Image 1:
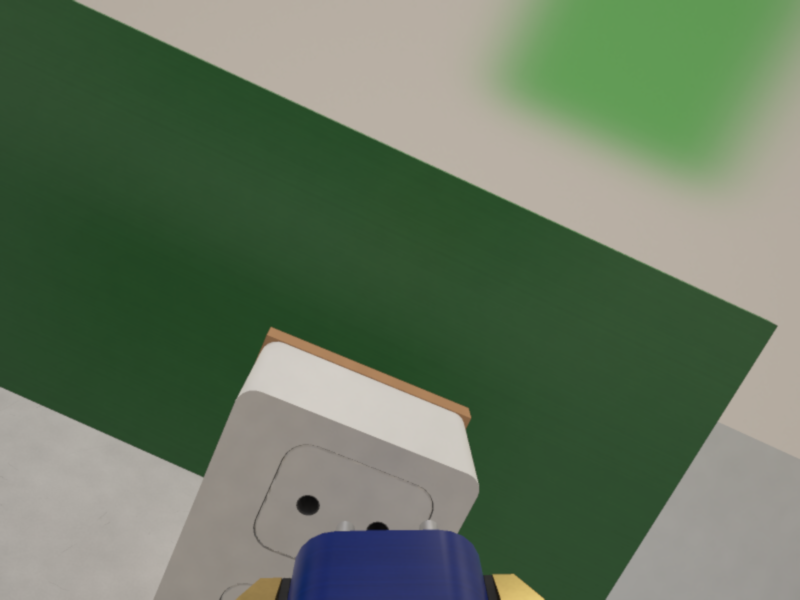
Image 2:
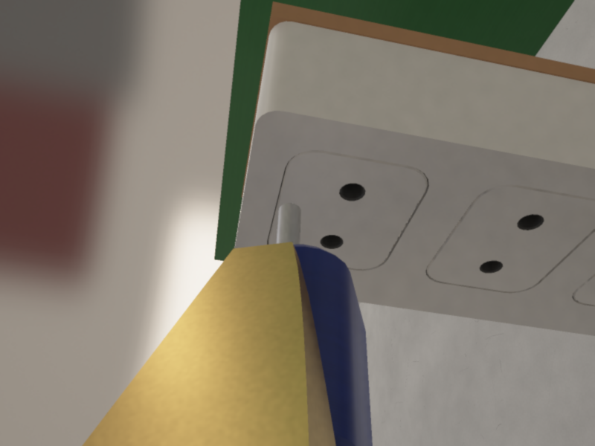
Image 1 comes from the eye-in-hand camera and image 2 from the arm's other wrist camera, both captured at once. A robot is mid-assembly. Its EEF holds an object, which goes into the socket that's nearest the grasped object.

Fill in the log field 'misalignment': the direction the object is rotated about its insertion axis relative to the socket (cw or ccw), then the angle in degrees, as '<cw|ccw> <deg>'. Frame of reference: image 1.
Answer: ccw 24
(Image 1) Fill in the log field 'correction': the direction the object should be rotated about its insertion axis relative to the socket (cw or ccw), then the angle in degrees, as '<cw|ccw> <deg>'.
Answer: cw 24
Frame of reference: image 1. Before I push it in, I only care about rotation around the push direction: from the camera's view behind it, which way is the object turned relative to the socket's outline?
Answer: Counterclockwise
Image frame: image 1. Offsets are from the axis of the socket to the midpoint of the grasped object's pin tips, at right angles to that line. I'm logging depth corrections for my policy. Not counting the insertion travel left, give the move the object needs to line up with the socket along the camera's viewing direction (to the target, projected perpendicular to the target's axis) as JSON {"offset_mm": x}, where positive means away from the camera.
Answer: {"offset_mm": 8}
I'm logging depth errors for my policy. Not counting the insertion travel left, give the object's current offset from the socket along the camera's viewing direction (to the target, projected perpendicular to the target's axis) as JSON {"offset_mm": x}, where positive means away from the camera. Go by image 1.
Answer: {"offset_mm": -8}
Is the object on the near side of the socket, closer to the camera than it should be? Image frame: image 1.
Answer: Yes
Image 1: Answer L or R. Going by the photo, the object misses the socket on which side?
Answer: R
